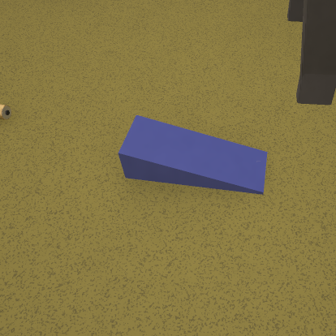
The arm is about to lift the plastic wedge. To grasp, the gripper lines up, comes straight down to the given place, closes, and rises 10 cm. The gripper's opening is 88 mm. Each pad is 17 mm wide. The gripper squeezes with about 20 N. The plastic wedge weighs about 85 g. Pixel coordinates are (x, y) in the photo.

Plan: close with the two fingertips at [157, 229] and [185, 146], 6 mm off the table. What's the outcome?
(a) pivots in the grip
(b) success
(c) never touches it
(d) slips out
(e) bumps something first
e
